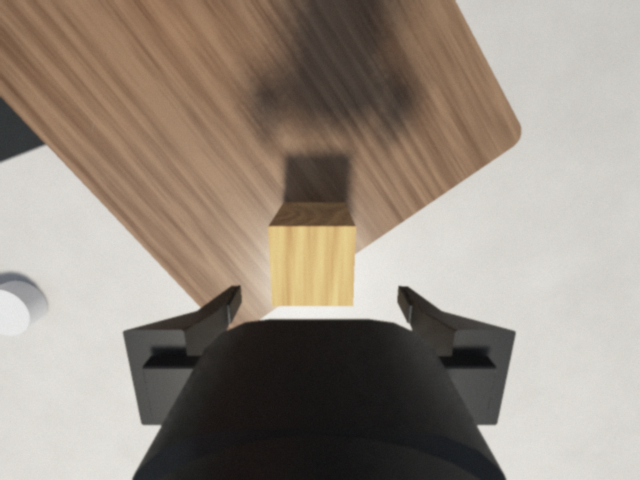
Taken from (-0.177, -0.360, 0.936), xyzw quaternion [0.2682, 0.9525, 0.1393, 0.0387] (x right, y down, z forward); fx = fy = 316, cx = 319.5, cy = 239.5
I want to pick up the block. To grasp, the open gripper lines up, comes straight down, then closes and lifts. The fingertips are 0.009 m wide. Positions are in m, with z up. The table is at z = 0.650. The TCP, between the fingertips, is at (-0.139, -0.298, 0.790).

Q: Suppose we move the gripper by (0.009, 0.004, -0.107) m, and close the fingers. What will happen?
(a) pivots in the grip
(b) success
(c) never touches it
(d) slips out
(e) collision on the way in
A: b

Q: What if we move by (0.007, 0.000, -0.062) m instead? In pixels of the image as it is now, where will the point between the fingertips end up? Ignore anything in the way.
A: (310, 258)

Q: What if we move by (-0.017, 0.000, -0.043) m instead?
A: (341, 250)

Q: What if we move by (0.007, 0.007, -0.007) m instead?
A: (315, 303)

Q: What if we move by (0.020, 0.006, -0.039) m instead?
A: (298, 288)
